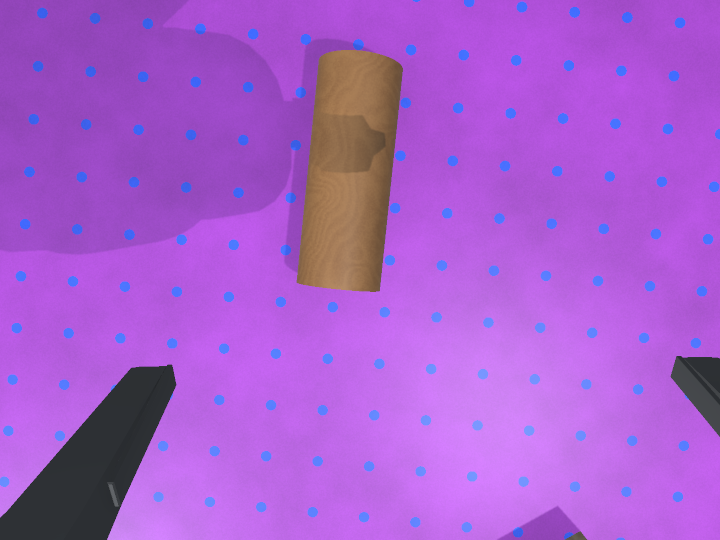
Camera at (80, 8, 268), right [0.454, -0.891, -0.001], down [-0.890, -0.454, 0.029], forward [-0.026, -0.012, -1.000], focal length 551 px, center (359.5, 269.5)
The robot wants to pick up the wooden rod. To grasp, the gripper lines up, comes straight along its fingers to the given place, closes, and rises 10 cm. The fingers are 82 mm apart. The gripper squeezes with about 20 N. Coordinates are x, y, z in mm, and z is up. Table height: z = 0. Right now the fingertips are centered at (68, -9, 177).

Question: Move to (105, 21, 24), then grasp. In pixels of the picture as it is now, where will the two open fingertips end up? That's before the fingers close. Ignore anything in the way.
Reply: (267, 193) and (453, 190)

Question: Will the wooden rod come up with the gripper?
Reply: Yes.

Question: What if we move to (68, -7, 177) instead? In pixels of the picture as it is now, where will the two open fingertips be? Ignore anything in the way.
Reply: (162, 368) and (660, 359)

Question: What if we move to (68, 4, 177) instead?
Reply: (102, 337) and (600, 329)

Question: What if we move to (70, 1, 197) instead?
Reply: (59, 358) and (698, 347)

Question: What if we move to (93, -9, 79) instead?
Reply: (303, 247) and (544, 243)

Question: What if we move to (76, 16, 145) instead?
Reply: (137, 258) and (506, 251)

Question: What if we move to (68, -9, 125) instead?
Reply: (242, 330) and (559, 325)
